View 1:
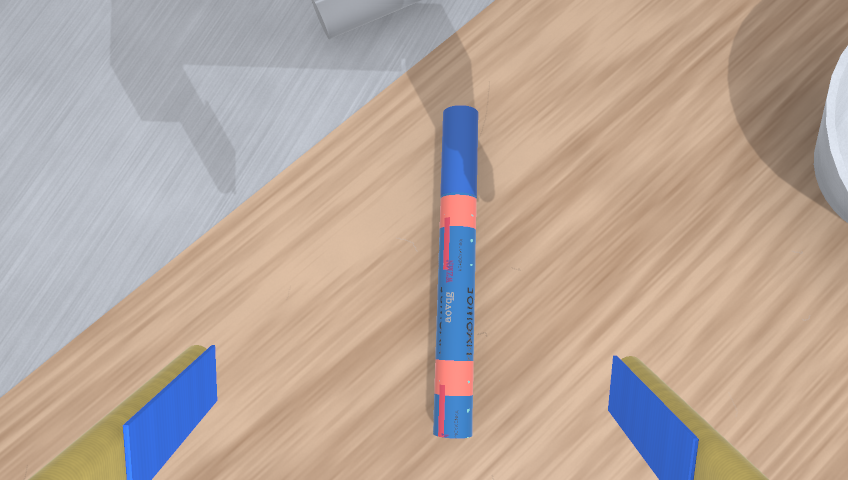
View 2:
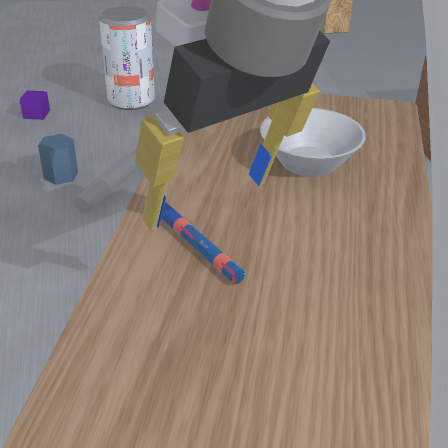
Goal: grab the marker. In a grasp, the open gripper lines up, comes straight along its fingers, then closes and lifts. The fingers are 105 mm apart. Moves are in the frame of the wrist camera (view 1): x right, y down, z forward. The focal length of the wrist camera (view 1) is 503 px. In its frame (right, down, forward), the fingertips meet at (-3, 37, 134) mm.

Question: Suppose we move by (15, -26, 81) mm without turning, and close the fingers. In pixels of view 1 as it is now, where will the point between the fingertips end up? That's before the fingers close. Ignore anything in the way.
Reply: (454, 265)

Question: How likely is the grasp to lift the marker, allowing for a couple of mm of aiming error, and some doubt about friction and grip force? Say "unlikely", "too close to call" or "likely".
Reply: too close to call
